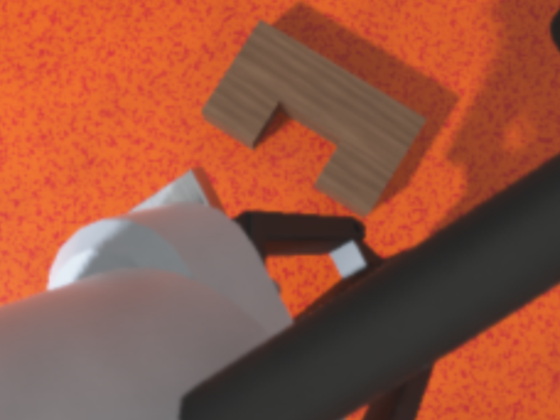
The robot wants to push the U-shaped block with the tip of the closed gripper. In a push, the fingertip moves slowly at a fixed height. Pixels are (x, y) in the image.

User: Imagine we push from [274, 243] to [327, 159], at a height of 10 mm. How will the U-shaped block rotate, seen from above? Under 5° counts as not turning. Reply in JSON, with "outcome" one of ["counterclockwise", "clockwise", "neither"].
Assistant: {"outcome": "counterclockwise"}

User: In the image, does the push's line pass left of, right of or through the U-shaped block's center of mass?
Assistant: Right of it

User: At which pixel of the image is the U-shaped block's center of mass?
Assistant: [315, 114]

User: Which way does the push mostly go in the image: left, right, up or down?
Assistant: up
